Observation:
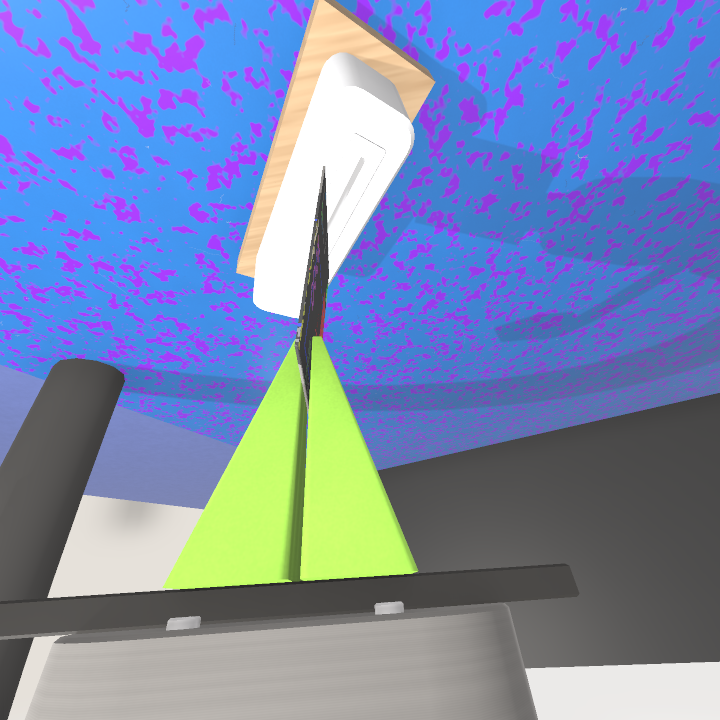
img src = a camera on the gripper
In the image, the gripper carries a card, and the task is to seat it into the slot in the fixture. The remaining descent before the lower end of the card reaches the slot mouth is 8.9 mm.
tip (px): (326, 227)
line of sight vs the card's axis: 35 degrees
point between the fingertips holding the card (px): (310, 345)
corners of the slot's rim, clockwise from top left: (360, 156), (366, 159), (314, 259), (309, 257)
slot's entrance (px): (334, 214)
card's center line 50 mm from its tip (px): (316, 310)

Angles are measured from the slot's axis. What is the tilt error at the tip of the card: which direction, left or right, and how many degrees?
Right, 7°

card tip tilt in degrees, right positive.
7

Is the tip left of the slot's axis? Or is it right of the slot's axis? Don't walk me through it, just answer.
left

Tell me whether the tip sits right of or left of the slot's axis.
left

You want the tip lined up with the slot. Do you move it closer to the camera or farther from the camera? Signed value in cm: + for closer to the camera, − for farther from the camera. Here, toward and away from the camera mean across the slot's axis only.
0.02
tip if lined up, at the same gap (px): (335, 226)
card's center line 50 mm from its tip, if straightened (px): (334, 311)

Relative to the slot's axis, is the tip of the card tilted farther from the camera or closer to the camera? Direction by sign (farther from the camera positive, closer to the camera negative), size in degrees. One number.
1

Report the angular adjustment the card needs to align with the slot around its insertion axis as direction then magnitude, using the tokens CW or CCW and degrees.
CW 26

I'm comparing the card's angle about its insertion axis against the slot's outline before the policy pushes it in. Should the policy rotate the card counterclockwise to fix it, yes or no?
No.
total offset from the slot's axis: 0.43 cm
